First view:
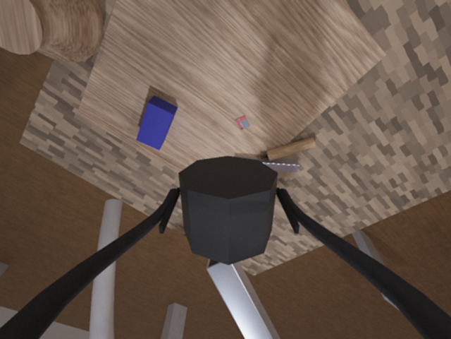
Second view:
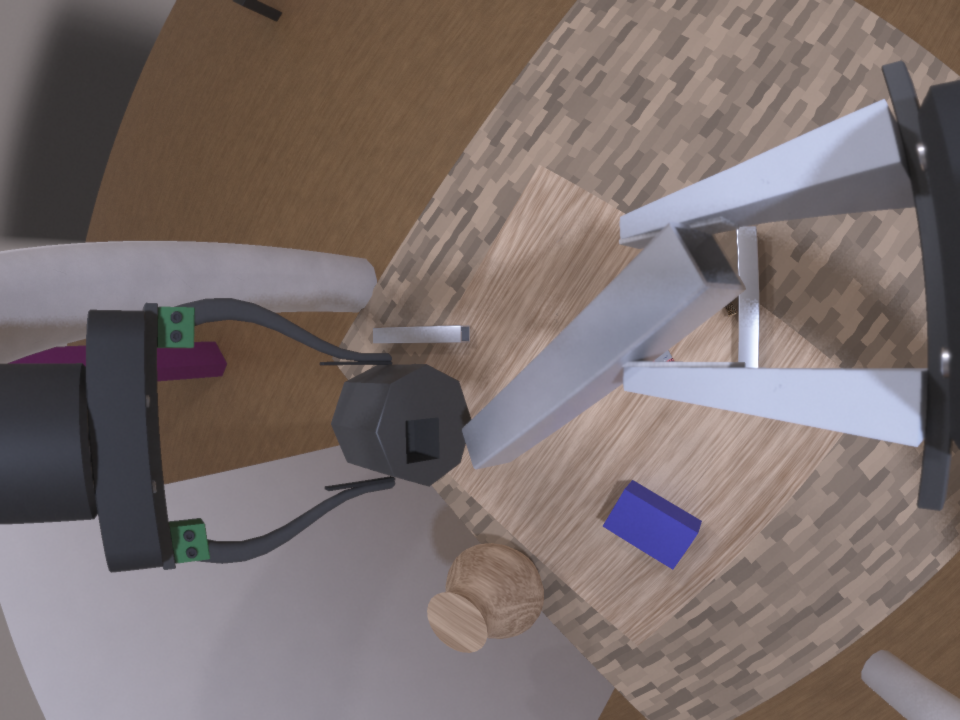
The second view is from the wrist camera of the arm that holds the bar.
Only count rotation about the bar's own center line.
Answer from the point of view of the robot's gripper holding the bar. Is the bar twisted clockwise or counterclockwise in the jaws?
Counterclockwise

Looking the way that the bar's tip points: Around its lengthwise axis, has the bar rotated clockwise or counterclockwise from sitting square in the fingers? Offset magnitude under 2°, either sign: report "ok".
Counterclockwise
